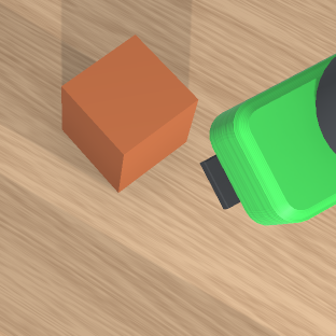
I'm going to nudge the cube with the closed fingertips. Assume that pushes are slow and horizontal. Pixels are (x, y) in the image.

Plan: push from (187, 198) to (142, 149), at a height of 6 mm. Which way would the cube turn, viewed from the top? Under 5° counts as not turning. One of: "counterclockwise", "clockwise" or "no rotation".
no rotation
